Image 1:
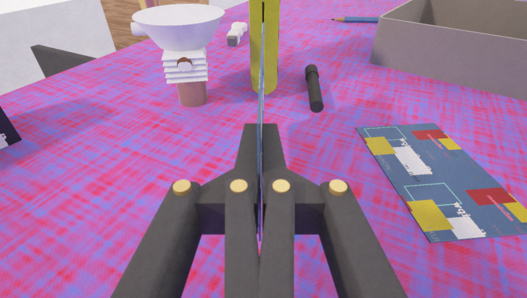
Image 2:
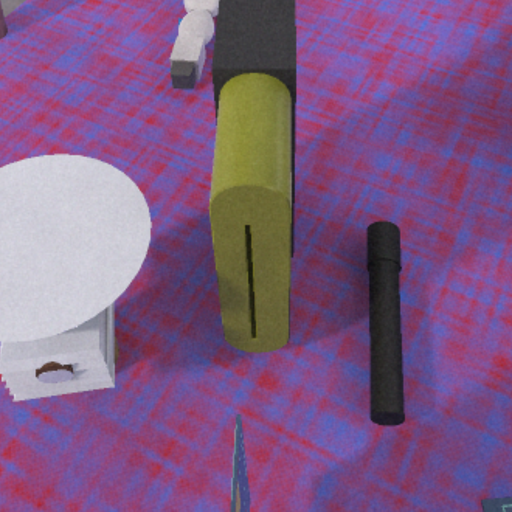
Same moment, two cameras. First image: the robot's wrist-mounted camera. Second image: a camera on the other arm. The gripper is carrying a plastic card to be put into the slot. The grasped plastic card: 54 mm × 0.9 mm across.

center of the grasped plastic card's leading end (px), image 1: [263, 74]
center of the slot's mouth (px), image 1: [263, 47]
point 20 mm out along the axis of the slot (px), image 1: [263, 58]
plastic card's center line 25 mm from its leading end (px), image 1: [262, 97]
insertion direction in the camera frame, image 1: [0.00, -0.62, 0.79]
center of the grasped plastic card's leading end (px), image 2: [244, 461]
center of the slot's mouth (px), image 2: [251, 288]
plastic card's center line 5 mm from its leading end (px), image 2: [242, 485]
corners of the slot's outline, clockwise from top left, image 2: [245, 228], [250, 228], [256, 337], [251, 337]
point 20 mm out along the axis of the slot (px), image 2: [248, 359]
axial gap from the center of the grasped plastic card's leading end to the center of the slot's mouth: 44.2 mm
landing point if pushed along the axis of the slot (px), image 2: [251, 288]
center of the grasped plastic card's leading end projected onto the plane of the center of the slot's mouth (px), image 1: [263, 47]
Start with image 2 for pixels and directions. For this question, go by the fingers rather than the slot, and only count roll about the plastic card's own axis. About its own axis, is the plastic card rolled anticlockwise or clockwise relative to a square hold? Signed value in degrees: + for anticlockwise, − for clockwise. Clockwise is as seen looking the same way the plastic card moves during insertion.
0
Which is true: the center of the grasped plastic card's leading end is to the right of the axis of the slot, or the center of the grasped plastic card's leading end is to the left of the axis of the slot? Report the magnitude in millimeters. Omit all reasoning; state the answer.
0.0 mm
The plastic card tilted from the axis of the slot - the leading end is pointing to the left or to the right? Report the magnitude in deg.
right, 1 deg
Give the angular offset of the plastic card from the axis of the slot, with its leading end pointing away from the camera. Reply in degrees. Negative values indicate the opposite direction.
-2
